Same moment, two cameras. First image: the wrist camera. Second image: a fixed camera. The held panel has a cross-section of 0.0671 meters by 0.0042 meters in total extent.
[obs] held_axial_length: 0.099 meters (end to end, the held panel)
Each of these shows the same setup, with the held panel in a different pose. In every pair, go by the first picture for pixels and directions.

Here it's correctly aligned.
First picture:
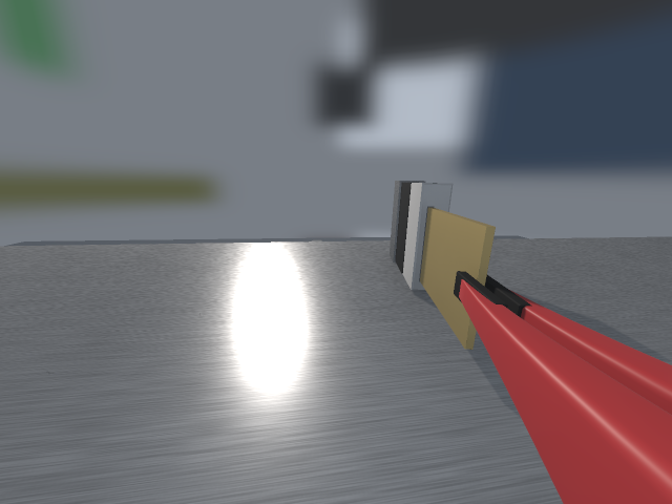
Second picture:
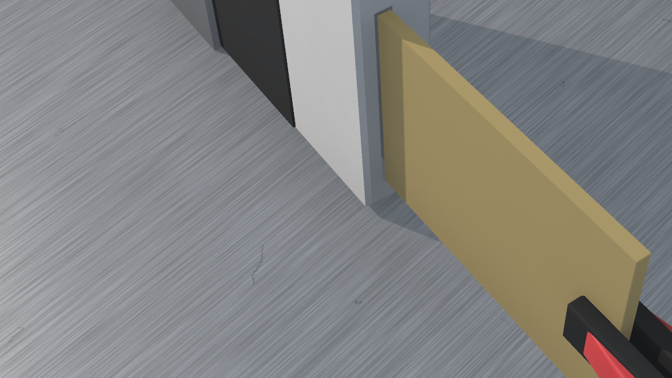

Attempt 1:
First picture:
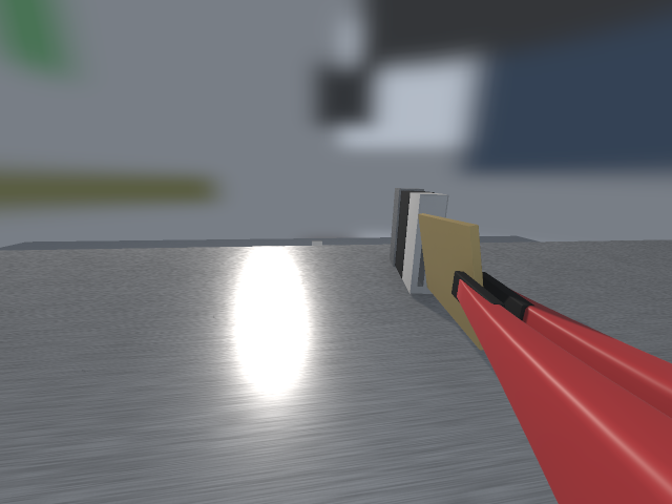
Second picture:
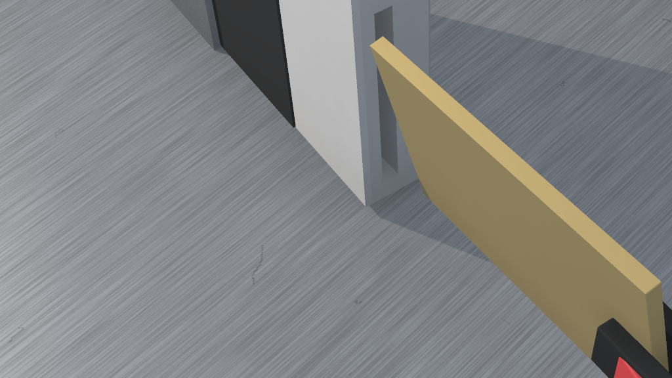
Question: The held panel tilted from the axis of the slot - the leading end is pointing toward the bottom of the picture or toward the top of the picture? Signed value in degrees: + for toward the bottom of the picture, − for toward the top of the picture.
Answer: 3
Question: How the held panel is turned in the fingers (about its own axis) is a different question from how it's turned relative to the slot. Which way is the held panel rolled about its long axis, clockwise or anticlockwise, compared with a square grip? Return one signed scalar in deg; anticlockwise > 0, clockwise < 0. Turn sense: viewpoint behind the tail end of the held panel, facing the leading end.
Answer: 12
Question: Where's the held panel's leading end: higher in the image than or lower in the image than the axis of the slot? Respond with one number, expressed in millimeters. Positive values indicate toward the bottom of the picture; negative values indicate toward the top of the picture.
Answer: -4.8
